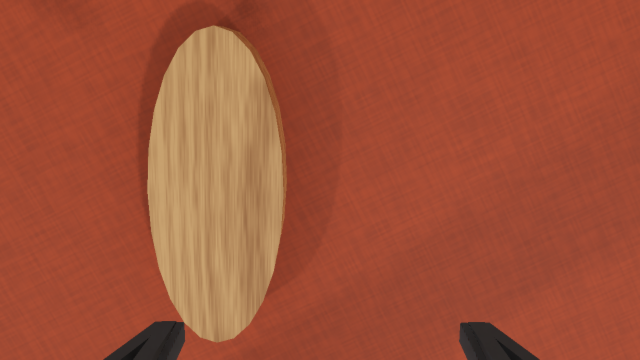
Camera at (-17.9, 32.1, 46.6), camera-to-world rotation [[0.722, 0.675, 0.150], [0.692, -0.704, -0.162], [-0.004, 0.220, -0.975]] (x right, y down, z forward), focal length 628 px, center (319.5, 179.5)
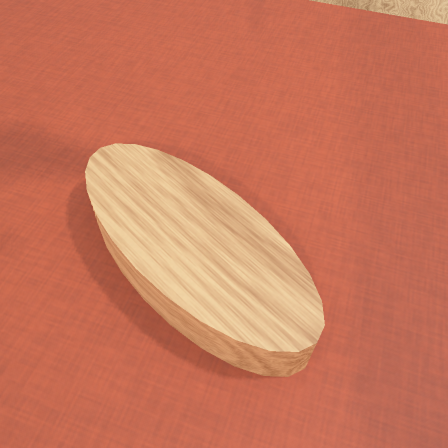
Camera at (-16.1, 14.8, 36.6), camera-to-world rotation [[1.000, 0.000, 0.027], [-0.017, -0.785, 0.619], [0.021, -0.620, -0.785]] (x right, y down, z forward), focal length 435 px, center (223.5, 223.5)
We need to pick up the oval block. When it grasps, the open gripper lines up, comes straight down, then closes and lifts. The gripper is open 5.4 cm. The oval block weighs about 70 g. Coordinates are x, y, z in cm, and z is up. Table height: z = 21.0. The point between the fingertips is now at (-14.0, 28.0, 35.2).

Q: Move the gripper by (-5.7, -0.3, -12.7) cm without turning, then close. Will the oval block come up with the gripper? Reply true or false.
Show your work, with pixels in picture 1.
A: Open fingertips: (139, 89) and (280, 90)
Their height above the table: 1.5 cm
Way in: clear.
The fingers overlap it by 0.8 cm from their tips.
Width at the pads: 4.0 cm
Once gripped, the pads press on it about 20° from head-on.
Weight: about 70 g
Center of mass: (220, 186), 3.9 cm horizontally from the middle of where it's gripped
The pads can hold that.
Answer: true

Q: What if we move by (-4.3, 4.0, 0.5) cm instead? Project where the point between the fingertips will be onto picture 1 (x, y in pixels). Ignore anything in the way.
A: (303, 26)

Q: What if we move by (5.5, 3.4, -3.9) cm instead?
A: (562, 310)

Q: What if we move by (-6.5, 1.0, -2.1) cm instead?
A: (131, 58)

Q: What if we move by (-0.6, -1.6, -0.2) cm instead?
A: (246, 357)
